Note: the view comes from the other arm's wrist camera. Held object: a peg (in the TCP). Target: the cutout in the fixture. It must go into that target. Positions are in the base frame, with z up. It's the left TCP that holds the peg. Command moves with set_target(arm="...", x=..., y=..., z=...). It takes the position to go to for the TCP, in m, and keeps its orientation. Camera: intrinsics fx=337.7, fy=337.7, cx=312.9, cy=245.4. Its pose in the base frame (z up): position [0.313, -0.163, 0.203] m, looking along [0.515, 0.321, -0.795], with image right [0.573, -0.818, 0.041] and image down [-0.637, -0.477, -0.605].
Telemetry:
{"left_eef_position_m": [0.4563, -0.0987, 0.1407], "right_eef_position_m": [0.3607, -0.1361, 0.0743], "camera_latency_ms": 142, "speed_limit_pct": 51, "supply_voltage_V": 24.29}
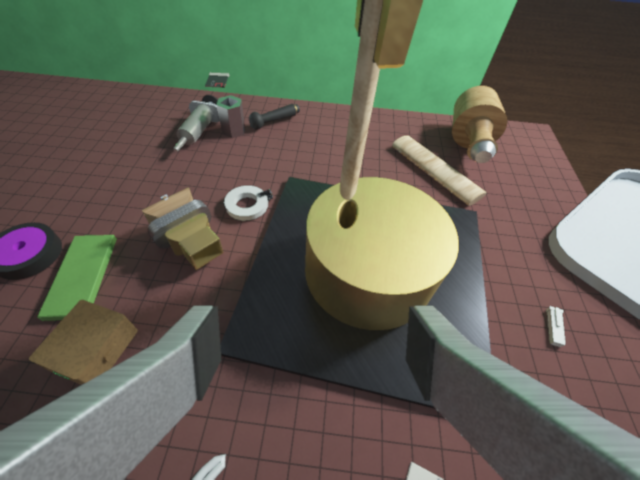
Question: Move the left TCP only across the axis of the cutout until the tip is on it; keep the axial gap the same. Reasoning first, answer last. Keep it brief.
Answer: Now at [0.4563, -0.0987, 0.1407]
Move by [-0.0001, -0.0030, 0.0000]
x: 0.4563 - 0.0001 = 0.4562
y: -0.0987 - 0.0030 = -0.1017
z: 0.1407 + 0.0000 = 0.1407
So: set_target(arm="left", x=0.4562, y=-0.1017, z=0.1407)

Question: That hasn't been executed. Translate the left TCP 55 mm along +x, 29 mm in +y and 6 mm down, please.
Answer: set_target(arm="left", x=0.5113, y=-0.0697, z=0.1347)
